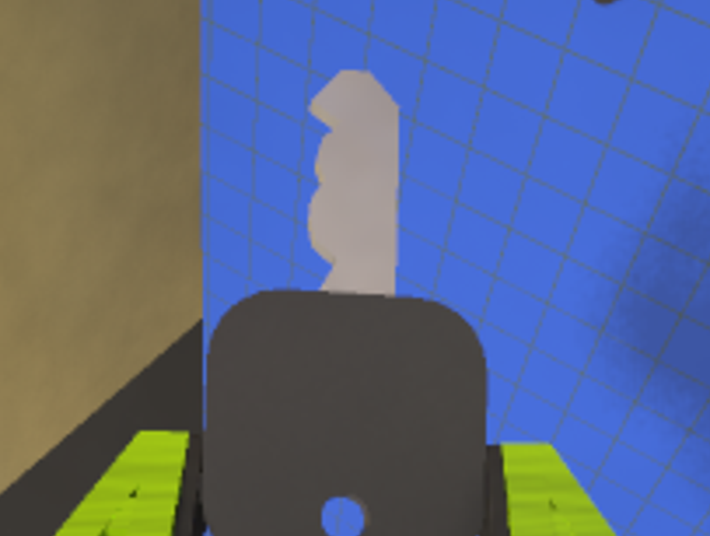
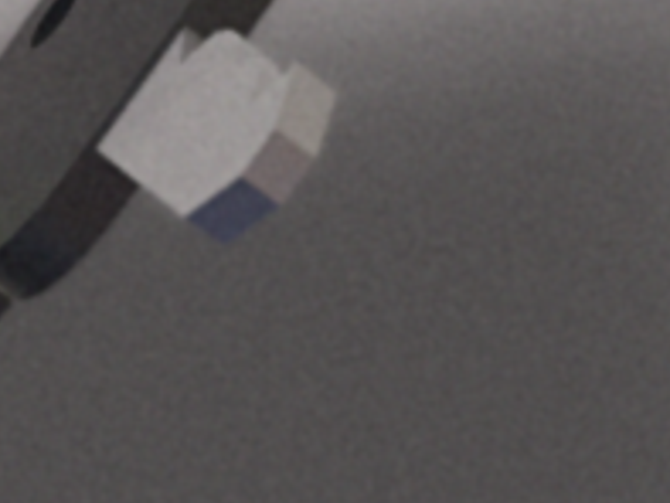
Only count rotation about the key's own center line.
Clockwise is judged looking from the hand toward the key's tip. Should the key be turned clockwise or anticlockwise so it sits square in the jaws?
anticlockwise

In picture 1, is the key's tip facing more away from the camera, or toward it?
away

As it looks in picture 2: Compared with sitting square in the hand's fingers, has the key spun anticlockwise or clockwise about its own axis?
anticlockwise

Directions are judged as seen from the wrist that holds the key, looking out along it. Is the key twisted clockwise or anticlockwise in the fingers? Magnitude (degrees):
clockwise, 7 degrees
